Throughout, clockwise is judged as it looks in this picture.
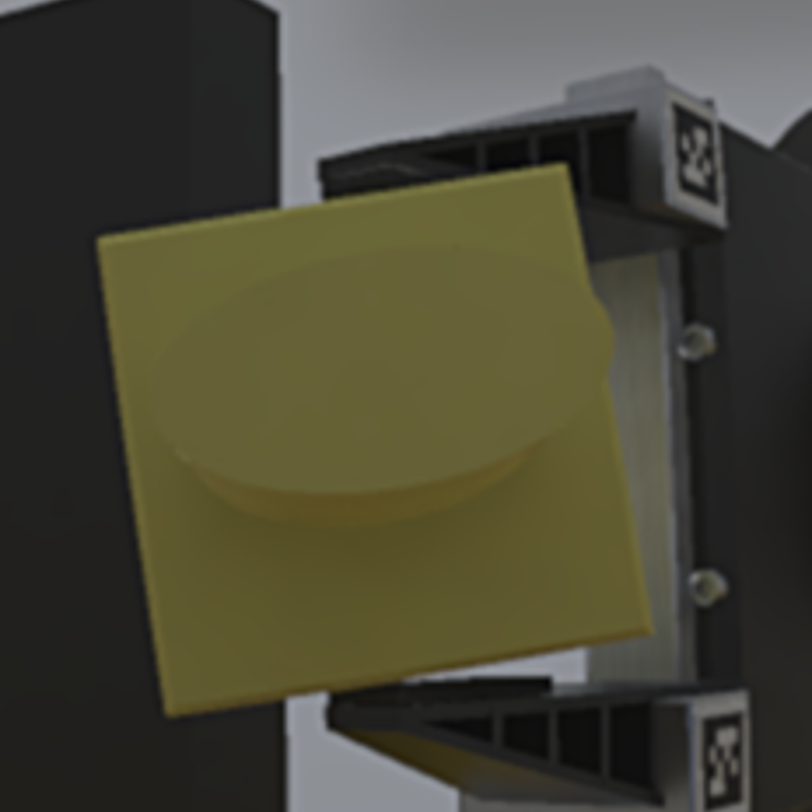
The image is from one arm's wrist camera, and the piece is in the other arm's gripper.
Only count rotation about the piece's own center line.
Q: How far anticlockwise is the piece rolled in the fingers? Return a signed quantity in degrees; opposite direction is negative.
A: 8

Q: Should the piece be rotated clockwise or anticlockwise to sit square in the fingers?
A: clockwise
